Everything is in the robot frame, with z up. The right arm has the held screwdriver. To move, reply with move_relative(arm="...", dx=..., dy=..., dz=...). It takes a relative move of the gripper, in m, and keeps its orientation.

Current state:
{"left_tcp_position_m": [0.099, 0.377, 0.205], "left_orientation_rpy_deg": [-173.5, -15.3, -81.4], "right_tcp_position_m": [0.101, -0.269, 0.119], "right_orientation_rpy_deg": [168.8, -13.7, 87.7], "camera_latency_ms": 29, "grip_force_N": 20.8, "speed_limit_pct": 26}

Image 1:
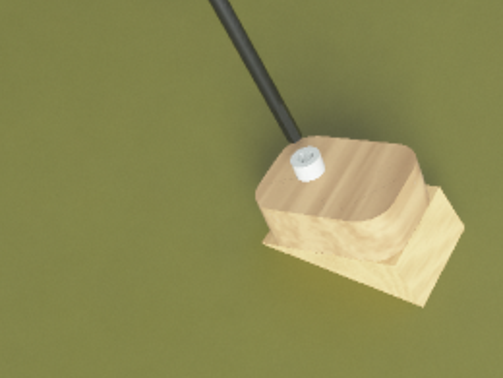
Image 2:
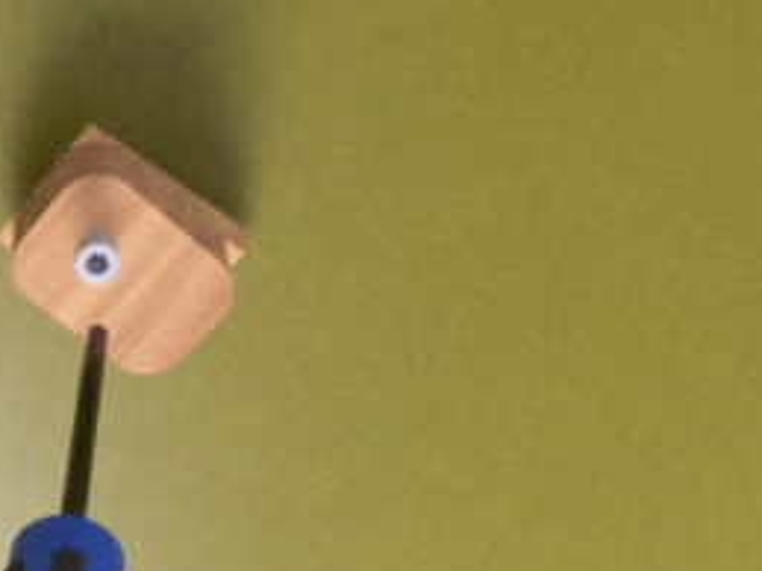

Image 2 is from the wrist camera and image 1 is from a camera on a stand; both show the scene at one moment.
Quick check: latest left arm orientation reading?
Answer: [-173.5, -15.3, -81.4]
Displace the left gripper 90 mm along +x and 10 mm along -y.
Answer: move_relative(arm="left", dx=0.090, dy=-0.010, dz=0.000)
